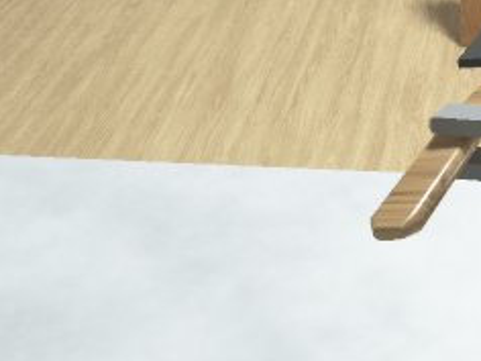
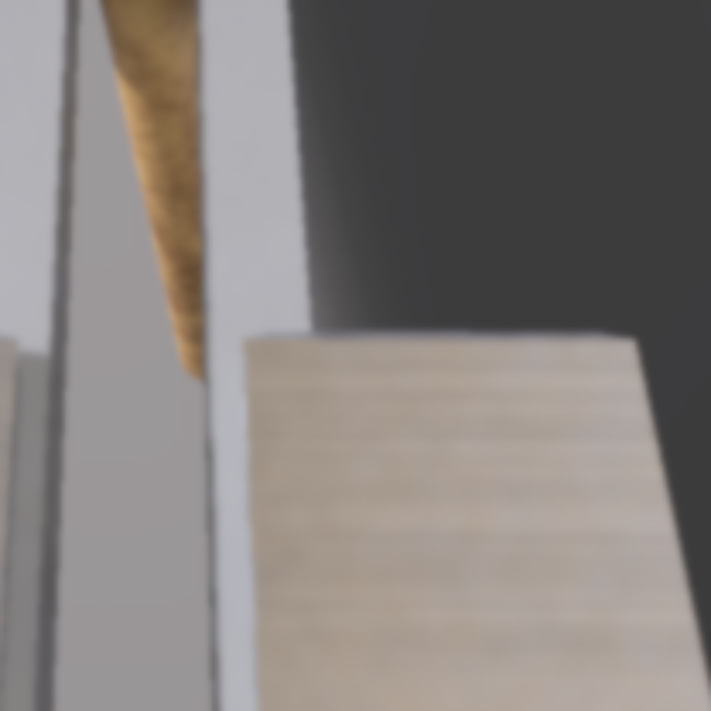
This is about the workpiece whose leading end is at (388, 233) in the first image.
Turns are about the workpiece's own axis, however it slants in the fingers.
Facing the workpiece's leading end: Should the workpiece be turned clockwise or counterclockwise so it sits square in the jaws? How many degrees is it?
Clockwise, 8°
